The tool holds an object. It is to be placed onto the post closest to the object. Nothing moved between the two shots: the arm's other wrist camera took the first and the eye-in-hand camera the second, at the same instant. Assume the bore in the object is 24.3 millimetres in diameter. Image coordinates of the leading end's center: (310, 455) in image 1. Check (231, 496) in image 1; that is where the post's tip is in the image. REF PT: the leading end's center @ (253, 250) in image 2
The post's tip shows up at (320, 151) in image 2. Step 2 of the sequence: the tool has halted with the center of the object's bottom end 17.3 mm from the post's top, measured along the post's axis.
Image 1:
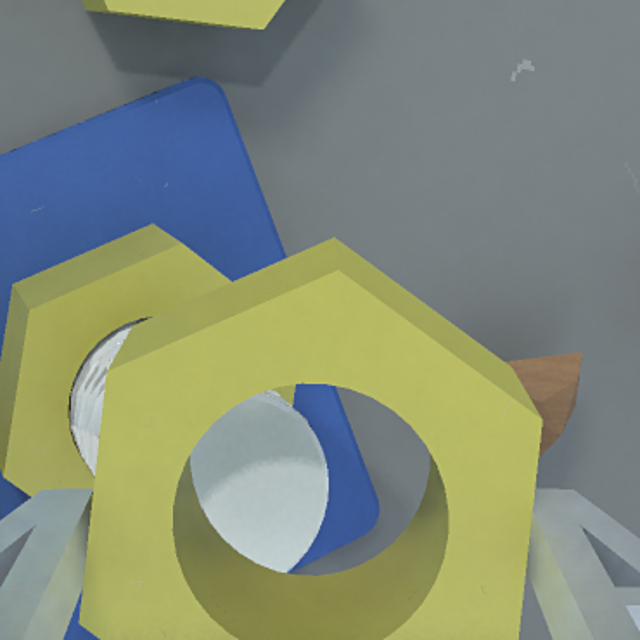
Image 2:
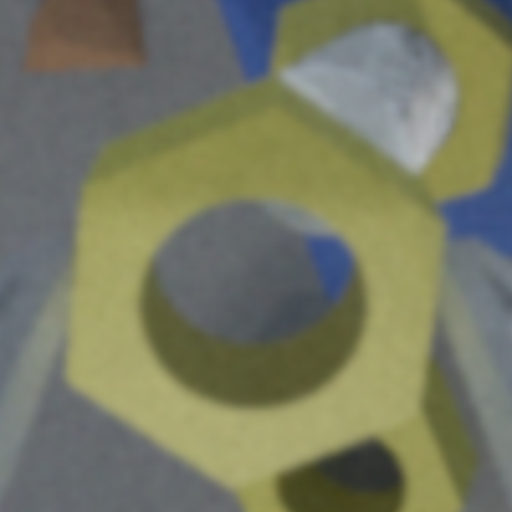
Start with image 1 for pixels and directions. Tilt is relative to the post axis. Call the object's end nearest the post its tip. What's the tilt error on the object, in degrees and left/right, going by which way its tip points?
17.1° right

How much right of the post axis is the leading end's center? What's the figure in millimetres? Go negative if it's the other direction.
4

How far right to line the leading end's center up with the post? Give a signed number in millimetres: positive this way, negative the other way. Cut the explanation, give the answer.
-4

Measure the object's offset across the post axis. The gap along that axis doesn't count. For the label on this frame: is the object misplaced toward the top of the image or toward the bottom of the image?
Top

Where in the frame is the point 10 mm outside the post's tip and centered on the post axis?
(255, 524)

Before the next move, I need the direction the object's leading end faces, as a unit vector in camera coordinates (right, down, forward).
[0.00, 0.00, 1.00]

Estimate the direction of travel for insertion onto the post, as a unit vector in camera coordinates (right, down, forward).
[-0.29, -0.01, 0.96]

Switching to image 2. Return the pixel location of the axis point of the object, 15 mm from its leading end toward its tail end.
(253, 291)

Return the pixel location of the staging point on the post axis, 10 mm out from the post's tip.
(300, 168)

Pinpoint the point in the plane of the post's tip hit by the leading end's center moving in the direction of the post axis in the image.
(292, 214)

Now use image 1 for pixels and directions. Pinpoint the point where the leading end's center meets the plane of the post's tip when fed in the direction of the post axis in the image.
(264, 412)

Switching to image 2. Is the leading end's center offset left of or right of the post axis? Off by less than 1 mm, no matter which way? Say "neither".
left

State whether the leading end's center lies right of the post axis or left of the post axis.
left
